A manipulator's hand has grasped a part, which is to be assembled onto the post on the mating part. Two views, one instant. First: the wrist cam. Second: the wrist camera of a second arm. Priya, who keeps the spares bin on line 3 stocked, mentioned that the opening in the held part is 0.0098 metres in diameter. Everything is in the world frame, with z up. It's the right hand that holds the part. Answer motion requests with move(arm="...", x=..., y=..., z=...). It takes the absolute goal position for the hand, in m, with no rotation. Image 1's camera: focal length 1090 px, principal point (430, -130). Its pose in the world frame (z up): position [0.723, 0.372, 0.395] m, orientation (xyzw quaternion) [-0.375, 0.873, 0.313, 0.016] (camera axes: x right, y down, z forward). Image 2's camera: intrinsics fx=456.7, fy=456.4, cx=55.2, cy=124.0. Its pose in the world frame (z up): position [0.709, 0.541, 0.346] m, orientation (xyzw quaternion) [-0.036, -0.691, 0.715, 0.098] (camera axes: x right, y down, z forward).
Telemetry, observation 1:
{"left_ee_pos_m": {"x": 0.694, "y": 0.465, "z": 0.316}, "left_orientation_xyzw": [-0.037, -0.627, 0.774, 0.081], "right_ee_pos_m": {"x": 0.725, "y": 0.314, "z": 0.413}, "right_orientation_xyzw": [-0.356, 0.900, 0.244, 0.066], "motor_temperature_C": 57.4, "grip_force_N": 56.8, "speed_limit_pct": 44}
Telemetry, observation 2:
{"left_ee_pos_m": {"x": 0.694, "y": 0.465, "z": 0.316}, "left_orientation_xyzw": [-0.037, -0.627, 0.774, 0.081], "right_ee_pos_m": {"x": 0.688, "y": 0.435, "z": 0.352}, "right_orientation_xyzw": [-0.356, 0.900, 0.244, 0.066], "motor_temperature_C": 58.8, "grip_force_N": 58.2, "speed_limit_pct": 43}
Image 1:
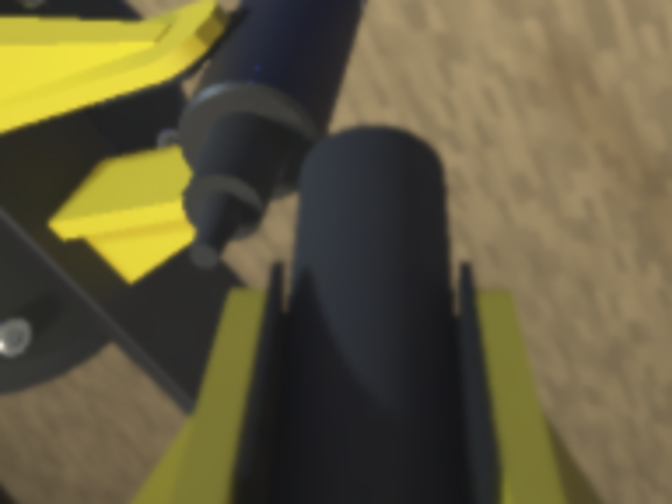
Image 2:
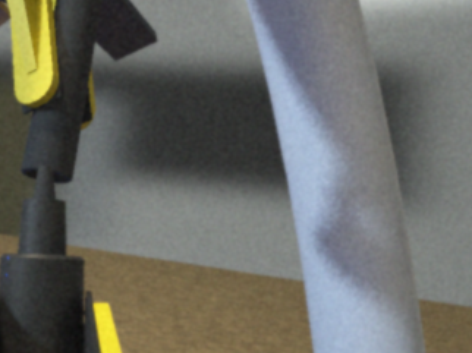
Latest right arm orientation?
[-0.356, 0.900, 0.244, 0.066]
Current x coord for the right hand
0.688 m
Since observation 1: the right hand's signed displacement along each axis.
{"x": -0.037, "y": 0.121, "z": -0.061}
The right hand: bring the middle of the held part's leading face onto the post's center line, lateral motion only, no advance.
move(arm="right", x=0.692, y=0.453, z=0.357)
